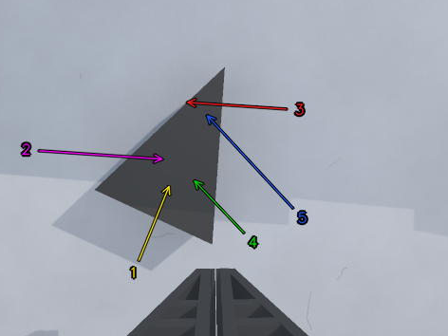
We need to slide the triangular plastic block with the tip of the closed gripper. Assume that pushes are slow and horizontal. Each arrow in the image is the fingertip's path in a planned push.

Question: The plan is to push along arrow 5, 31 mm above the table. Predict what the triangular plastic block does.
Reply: It slides, and turns counterclockwise by about 25° (seen from above).
